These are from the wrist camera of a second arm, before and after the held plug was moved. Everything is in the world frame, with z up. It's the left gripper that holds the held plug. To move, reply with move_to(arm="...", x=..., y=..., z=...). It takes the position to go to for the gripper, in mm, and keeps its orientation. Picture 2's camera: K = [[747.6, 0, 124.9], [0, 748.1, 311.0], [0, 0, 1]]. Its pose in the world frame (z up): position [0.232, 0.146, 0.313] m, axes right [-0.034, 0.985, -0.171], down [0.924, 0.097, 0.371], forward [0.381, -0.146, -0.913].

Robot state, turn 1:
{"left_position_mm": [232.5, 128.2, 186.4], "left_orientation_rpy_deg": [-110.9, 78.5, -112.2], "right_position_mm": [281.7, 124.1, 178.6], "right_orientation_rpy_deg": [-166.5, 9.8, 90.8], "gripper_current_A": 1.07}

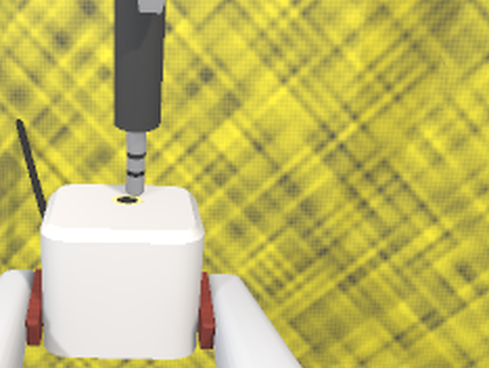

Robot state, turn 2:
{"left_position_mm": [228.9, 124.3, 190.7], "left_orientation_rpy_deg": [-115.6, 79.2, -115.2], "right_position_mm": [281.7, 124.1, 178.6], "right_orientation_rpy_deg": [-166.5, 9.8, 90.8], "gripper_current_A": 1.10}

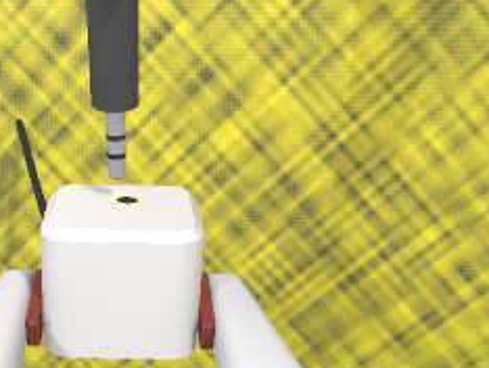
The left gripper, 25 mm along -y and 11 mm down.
move_to(arm="left", x=228.9, y=99.3, z=179.7)
